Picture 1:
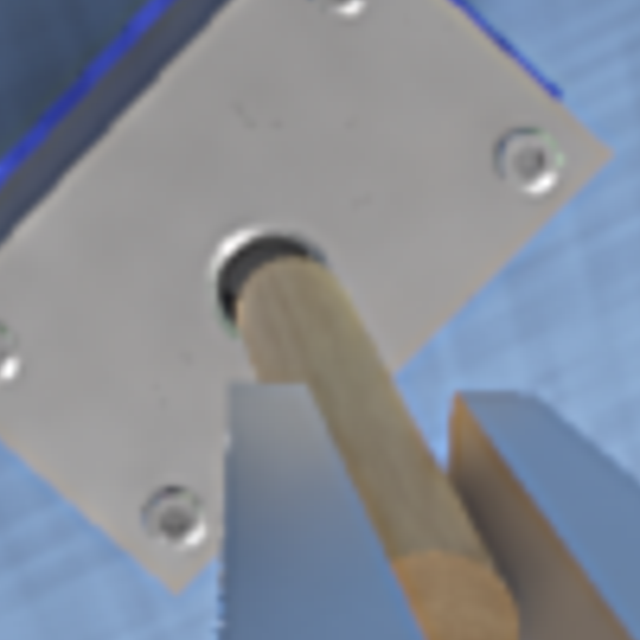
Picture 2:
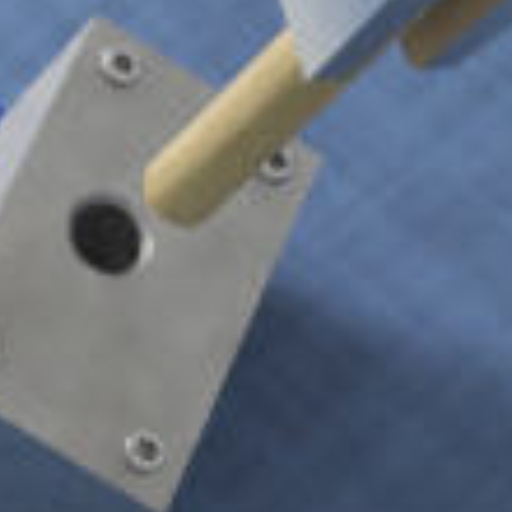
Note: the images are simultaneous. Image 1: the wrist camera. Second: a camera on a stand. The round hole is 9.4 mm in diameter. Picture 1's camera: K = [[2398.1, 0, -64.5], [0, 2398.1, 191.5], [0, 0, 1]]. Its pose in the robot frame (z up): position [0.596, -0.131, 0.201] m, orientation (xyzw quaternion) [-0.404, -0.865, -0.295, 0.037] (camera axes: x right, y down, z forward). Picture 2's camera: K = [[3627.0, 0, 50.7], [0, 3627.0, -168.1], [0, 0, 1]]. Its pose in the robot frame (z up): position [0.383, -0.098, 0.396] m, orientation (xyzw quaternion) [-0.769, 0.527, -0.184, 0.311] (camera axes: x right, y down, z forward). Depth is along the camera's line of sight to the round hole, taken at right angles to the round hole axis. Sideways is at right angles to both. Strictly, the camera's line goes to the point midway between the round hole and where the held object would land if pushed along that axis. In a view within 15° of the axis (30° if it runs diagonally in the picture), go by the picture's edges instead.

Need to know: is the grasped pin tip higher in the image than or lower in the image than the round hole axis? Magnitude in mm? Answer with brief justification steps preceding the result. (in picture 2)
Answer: Tip at (179, 191), round hole at (110, 234)
Gap along the axis ≈ 18.7 mm
Pushed straight in, it lands at (115, 253)
Its miss has a component of 17.0 px toward the bottom of the picture
Scale that way ≈ 8.31 px/mm
Offset = 17.0 / 8.31 = 2.0 mm
Final answer: 2.0 mm lower
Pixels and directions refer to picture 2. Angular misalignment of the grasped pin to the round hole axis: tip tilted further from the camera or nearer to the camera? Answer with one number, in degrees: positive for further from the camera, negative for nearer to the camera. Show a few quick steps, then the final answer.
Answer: Tip at (179, 191)
30 mm back along its center line: (292, 81)
If it were straight, that would be at (292, 81)
The difference has a component of 0.7 px nearer to the camera
At about 7.18 px/mm, that's 0.7 / 7.18 = 0.1 mm
Its tail end leans asin(0.1 / 30) = 0° that way
Final answer: 0
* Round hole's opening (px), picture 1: (269, 287)
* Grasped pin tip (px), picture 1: (293, 312)
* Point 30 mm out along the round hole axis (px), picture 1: (305, 379)
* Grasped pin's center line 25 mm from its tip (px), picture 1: (330, 398)
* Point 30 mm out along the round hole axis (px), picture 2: (215, 131)
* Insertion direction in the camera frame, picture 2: [-0.39, 0.48, 0.79]
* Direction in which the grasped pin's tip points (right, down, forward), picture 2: [-0.38, 0.48, 0.79]
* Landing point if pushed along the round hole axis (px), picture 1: (271, 261)
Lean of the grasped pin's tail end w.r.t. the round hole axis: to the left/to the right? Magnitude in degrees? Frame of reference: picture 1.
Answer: 0°
